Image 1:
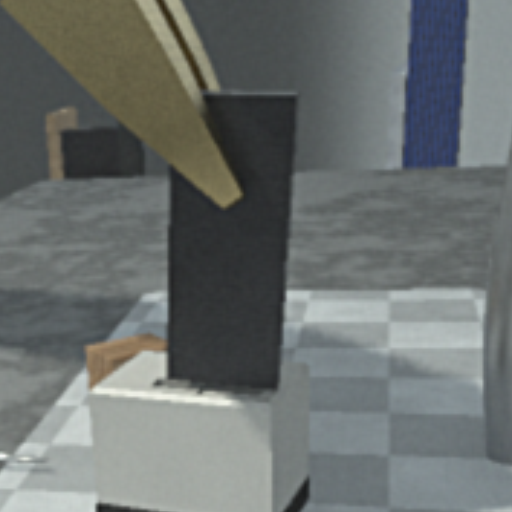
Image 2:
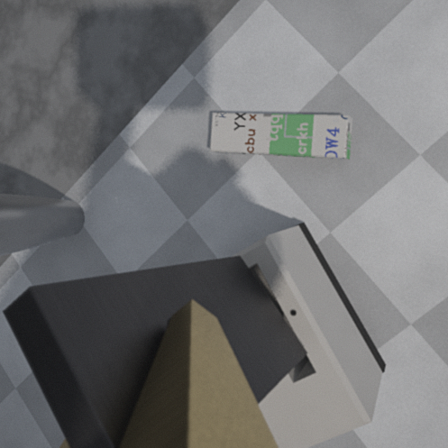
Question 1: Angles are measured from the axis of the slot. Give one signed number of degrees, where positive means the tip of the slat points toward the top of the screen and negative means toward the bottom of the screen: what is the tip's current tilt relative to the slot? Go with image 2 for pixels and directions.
-4.5
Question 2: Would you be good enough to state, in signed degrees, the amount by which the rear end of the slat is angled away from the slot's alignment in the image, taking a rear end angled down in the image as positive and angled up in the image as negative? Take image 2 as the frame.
-4.5°
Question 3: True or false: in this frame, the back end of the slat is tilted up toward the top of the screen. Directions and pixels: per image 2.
True
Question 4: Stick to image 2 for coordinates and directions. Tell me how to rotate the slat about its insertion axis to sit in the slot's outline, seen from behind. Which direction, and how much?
Clockwise, 8.5 degrees
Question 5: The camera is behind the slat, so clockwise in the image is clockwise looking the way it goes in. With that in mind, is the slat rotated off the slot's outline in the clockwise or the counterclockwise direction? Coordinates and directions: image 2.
It's rotated off in the counterclockwise direction.
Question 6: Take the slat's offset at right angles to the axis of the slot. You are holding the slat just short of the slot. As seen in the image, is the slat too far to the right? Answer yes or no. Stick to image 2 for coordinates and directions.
No
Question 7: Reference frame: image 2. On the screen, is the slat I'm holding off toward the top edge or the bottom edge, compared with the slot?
top
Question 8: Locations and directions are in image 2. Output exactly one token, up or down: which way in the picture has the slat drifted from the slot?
up
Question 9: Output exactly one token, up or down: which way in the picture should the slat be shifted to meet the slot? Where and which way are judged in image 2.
down
